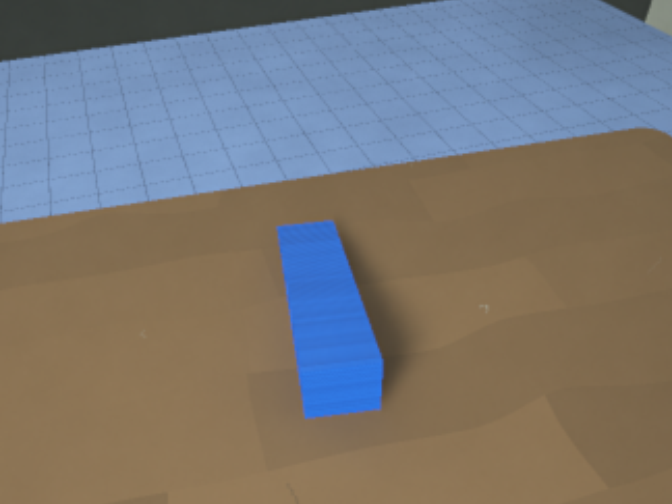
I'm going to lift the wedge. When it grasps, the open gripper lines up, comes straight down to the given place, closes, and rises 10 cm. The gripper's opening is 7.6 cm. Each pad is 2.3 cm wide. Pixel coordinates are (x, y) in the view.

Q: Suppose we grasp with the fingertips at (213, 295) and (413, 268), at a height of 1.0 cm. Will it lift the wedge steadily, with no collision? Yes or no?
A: Yes
